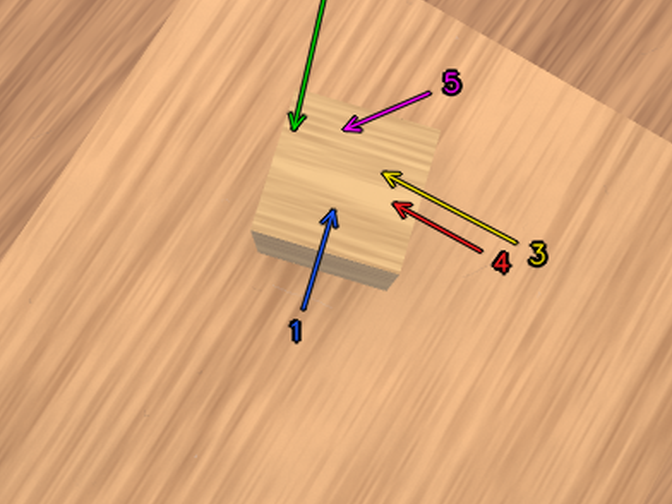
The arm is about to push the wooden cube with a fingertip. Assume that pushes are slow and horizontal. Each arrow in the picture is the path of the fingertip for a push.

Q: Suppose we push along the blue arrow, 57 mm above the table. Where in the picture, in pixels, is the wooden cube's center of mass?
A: [343, 195]

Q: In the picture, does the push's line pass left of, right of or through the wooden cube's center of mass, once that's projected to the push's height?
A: Through it

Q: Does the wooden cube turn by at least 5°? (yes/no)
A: no
